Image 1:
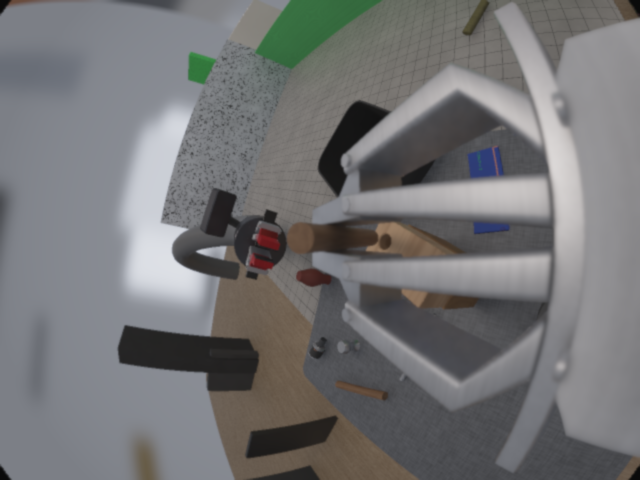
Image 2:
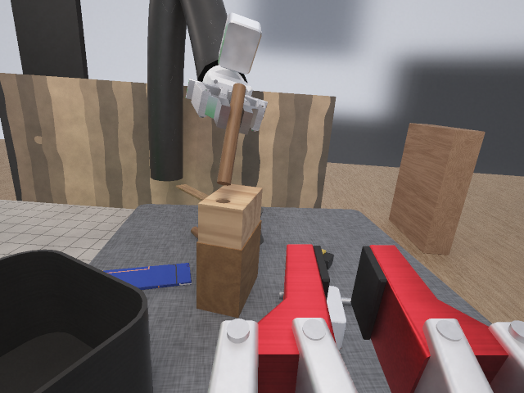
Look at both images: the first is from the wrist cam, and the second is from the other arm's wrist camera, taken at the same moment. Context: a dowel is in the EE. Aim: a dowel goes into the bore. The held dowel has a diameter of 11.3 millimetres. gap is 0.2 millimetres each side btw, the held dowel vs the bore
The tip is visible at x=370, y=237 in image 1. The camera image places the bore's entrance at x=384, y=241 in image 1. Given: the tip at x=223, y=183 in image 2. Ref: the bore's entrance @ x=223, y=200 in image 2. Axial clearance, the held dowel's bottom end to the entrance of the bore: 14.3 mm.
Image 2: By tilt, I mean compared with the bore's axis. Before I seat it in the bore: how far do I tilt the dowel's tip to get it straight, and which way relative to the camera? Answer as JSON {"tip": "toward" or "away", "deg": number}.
{"tip": "away", "deg": 30}

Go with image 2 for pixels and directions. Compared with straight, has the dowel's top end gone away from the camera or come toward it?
Away

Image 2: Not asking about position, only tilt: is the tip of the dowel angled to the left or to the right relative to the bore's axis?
left
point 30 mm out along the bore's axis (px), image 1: x=353, y=232
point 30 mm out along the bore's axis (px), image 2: x=224, y=164
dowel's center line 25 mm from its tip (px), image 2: x=228, y=154
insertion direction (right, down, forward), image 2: [-0.07, 0.95, 0.31]
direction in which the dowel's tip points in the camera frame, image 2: [-0.13, 0.97, -0.23]
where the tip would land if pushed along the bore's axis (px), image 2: x=223, y=200
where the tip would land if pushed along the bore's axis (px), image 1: x=384, y=241
